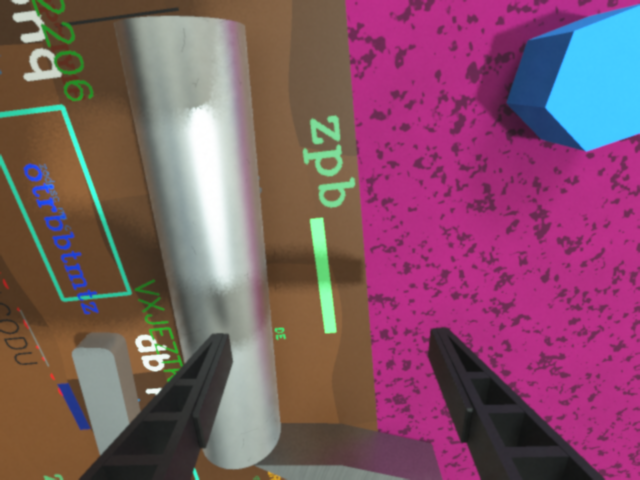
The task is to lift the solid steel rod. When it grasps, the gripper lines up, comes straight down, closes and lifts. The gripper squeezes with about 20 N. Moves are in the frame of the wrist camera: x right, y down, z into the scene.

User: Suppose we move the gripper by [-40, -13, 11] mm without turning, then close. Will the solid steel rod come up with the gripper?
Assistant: No.
